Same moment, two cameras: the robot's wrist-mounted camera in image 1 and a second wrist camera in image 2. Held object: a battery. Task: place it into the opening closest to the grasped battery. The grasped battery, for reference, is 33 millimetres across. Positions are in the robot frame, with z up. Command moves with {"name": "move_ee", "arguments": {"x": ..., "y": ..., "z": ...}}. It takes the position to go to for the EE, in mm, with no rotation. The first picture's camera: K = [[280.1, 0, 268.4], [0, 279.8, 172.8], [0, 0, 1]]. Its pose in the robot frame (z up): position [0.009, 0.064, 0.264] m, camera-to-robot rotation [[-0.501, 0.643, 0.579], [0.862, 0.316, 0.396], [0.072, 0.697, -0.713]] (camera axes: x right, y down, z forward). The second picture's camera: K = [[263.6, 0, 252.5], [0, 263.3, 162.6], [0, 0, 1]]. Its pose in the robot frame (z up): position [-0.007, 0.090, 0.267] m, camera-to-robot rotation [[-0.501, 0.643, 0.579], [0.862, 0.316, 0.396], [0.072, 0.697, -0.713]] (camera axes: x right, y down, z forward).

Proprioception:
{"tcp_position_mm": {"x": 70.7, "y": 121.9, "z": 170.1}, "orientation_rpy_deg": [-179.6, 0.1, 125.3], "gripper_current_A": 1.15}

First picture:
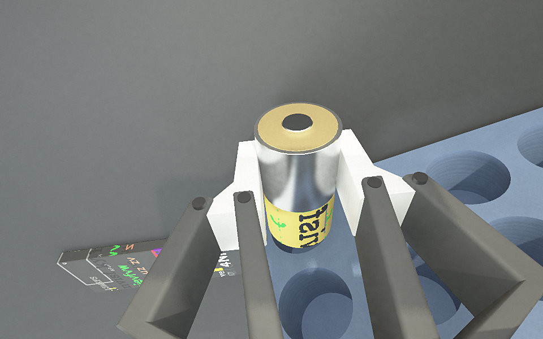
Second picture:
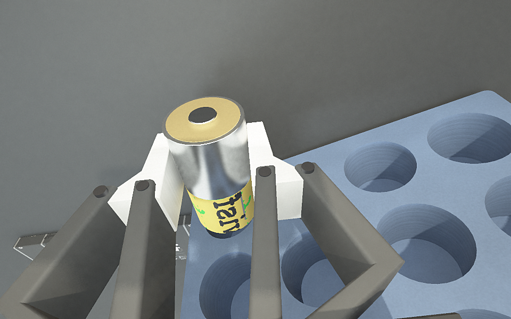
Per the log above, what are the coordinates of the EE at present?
{"x": 70.7, "y": 121.9, "z": 170.1}

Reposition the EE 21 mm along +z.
{"name": "move_ee", "arguments": {"x": 70.7, "y": 121.9, "z": 191.1}}

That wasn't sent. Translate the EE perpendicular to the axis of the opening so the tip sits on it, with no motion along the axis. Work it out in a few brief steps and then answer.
Now at {"x": 70.7, "y": 121.9, "z": 170.1}
Move by {"x": 1.4, "y": -1.0, "z": -1.6}
x: 70.7 + 1.4 = 72.1
y: 121.9 - 1.0 = 120.9
z: 170.1 - 1.6 = 168.5
So: {"name": "move_ee", "arguments": {"x": 72.1, "y": 120.9, "z": 168.5}}
